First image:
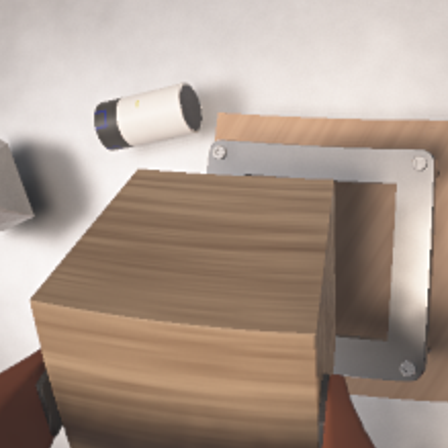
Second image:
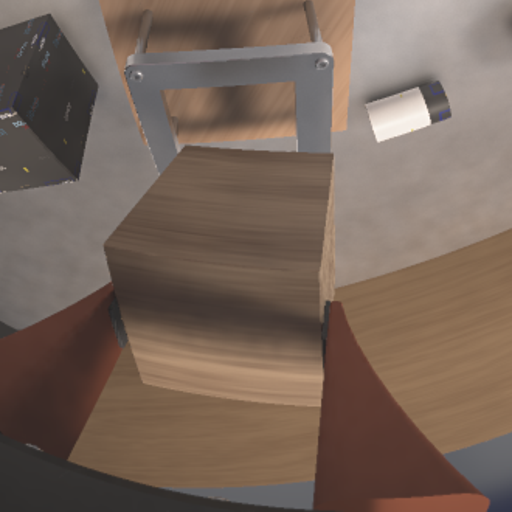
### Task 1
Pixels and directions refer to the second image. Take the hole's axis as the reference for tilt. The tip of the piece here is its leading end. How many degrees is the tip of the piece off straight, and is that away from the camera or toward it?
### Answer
29°, away from the camera
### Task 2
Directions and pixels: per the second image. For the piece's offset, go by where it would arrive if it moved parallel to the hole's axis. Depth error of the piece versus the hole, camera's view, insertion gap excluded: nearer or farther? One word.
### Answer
nearer
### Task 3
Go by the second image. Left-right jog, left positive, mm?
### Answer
9.2 mm
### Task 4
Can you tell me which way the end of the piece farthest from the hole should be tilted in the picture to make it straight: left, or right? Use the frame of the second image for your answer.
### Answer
Right
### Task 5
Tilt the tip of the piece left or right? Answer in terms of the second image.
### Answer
Left
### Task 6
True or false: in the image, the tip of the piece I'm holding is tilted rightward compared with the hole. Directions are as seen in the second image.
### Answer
True
